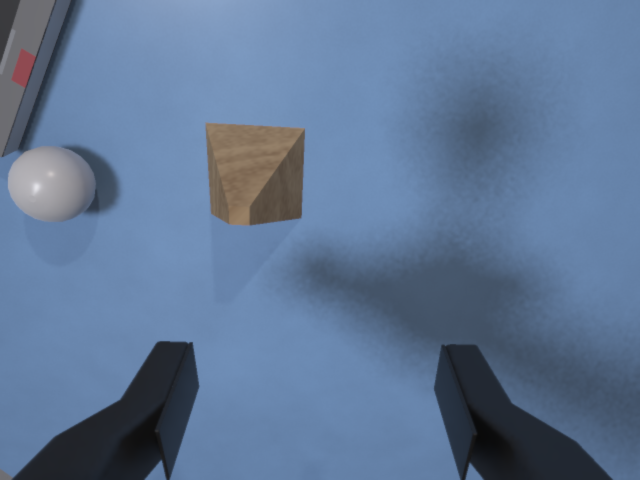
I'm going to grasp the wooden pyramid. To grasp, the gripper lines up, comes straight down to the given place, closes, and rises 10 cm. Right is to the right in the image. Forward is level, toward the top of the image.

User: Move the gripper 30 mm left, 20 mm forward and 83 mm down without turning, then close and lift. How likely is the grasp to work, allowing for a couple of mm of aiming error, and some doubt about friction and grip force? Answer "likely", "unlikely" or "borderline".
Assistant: likely

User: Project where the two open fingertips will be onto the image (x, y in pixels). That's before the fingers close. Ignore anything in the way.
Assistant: (166, 181) and (322, 183)
